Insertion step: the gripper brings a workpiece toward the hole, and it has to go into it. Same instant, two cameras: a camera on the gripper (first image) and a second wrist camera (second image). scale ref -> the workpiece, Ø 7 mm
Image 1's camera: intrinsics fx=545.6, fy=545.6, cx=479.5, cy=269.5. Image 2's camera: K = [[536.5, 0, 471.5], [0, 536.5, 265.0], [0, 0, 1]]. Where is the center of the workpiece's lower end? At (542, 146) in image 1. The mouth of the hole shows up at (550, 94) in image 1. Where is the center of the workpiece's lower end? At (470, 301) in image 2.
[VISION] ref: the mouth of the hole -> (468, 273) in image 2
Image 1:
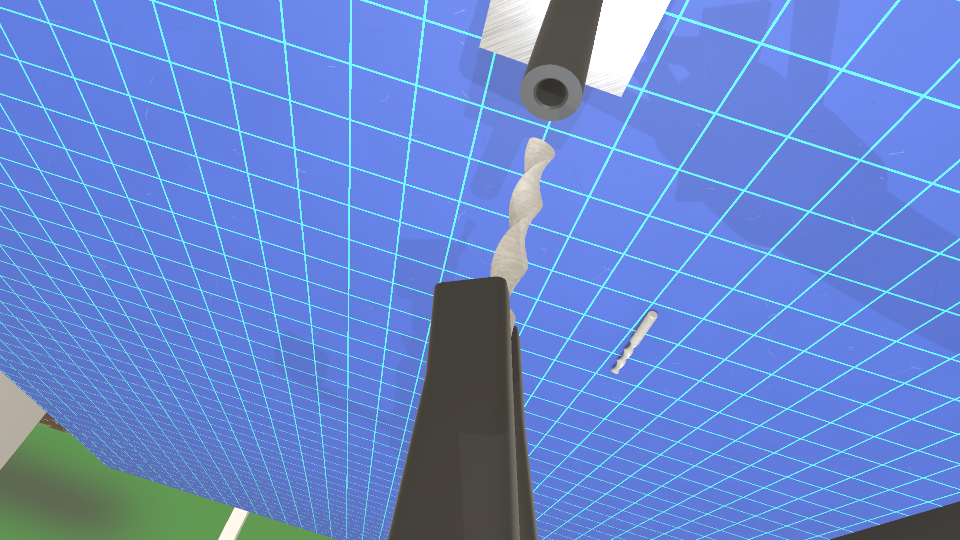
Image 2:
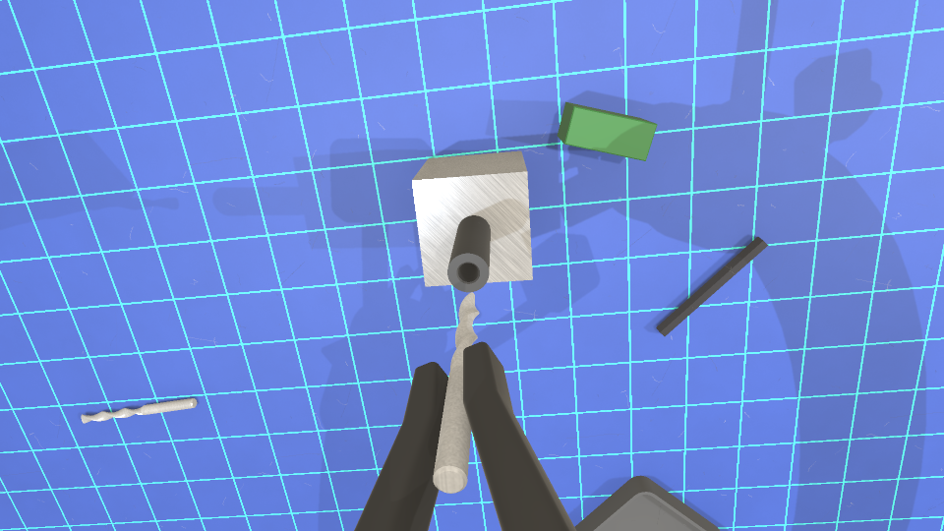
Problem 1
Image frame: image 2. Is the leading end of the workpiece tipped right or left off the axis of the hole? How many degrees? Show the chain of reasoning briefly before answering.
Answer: Leading end at (470, 301)
50 mm back along its center line: (461, 377)
If it were straight, that would be at (461, 377)
The difference has a component of 0.0 px right
At about 3.71 px/mm, that's 0.0 / 3.71 = 0.0 mm
Its rear end leans asin(0.0 / 50) = 0° that way
So: 0 degrees

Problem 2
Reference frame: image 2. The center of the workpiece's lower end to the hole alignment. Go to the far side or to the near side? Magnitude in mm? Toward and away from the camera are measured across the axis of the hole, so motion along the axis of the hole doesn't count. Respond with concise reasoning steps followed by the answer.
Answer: Image 2: leading end at (470, 301), hole at (468, 273)
Image 1: leading end at (542, 146), hole at (550, 94)
Let g be the gap along the axis, d the offset away from image 2's camera, and s the offset to the right in image 2
s ≈ 2.2 mm
In image 2 it looks 9.7 mm out along the axis: 0.36 g + 0.93 d - 0.01 s = 9.7
In image 1 it looks 11.7 mm out along the axis: 0.54 g + 0.24 d - 0.81 s = 11.7
Solving: g = 24.5 mm, d = 1.0 mm
So: near side, 1.0 mm
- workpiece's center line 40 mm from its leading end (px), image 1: (507, 274)
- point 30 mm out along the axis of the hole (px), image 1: (530, 164)
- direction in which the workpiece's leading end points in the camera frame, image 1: [0.24, -0.75, 0.62]
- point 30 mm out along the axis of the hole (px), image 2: (463, 304)
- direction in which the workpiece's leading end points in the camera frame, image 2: [0.04, -0.35, 0.94]
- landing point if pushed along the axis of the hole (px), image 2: (473, 275)
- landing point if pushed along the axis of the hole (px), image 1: (557, 89)

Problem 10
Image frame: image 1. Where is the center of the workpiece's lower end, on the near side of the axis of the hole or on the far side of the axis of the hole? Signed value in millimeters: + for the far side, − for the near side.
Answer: -1.8

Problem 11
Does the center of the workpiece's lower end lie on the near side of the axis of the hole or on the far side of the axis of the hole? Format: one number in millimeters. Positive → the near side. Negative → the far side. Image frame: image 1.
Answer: 1.8
